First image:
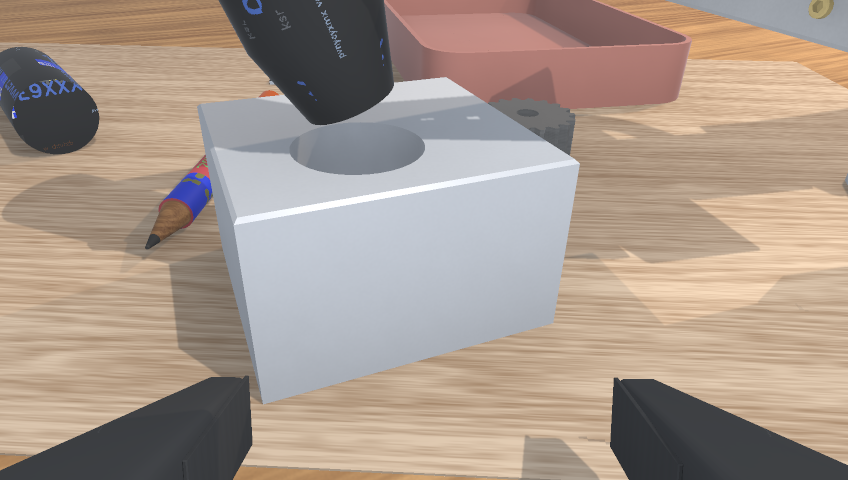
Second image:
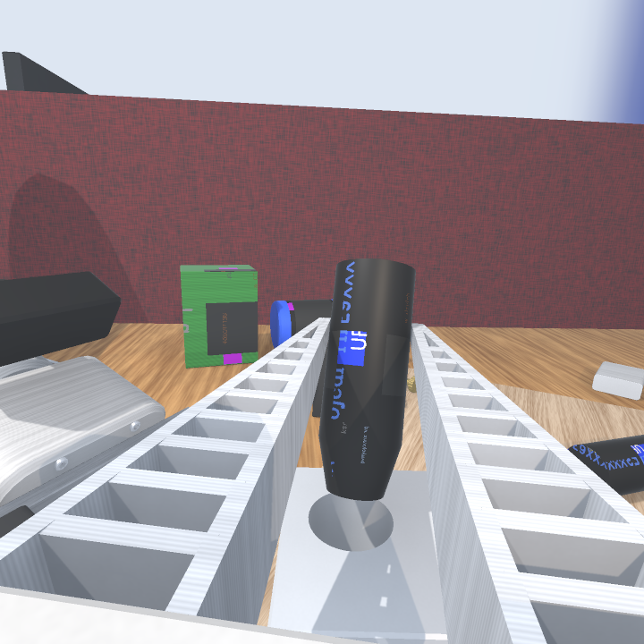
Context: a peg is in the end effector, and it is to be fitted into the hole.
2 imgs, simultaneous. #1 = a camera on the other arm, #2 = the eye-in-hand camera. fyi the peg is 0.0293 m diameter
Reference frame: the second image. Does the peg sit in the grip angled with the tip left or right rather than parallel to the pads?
left

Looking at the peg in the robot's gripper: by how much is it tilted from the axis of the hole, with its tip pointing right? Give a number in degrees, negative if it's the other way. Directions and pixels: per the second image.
-2

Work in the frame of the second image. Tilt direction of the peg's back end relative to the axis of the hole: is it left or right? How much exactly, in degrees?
2° right

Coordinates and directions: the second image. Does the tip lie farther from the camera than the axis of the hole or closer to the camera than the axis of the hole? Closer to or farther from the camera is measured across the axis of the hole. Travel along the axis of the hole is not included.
farther

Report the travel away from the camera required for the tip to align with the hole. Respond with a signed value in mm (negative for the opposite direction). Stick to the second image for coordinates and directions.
-1.0

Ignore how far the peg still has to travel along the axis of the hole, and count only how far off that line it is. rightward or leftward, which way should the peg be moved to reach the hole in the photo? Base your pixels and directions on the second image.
leftward

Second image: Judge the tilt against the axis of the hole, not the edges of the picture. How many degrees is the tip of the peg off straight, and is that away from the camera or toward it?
21°, toward the camera

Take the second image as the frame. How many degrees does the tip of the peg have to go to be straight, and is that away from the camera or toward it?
21°, away from the camera
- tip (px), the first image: [350, 100]
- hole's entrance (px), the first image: [357, 146]
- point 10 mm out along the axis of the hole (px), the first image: [356, 102]
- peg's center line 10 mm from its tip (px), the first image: [330, 56]
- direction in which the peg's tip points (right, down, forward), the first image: [0.35, 0.77, 0.54]
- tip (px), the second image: [354, 491]
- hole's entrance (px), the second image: [350, 518]
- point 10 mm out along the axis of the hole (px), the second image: [352, 493]
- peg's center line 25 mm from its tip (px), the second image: [361, 418]
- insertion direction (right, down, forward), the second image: [-0.03, 0.97, 0.25]
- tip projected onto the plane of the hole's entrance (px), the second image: [353, 516]
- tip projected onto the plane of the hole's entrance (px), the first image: [352, 144]

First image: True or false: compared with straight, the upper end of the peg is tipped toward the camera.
True

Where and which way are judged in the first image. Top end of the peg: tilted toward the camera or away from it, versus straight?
Toward

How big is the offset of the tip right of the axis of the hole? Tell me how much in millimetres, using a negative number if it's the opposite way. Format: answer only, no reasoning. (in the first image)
-1.2

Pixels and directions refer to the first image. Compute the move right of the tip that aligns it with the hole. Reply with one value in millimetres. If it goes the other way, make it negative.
1.2
